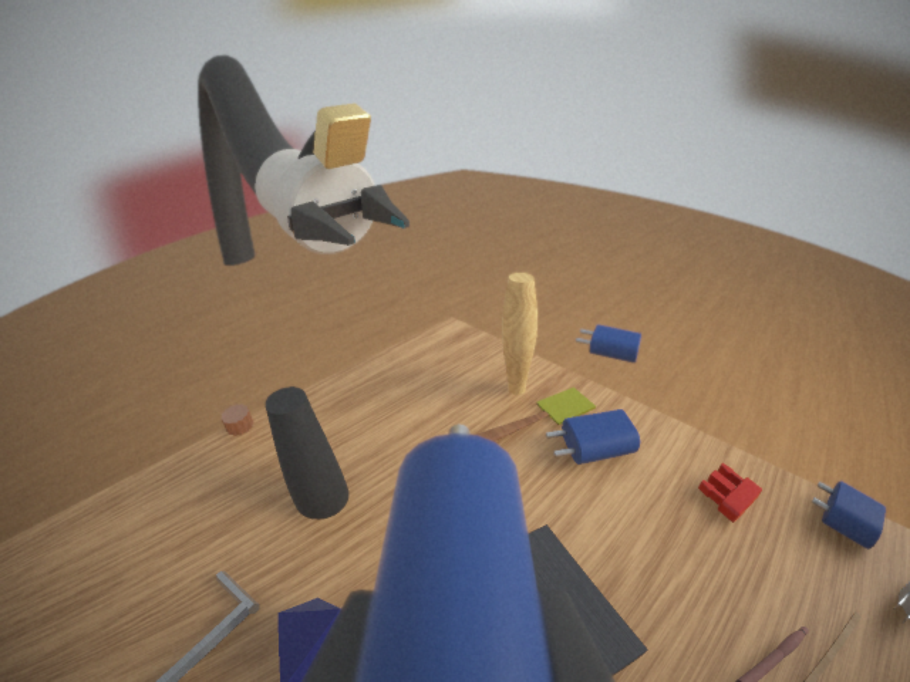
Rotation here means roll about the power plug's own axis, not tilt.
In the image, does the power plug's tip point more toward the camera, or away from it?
away
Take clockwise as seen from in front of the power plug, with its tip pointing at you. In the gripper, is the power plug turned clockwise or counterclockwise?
clockwise
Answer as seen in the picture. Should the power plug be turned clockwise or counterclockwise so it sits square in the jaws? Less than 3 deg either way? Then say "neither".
neither
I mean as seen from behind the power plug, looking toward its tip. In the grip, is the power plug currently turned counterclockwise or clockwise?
counterclockwise
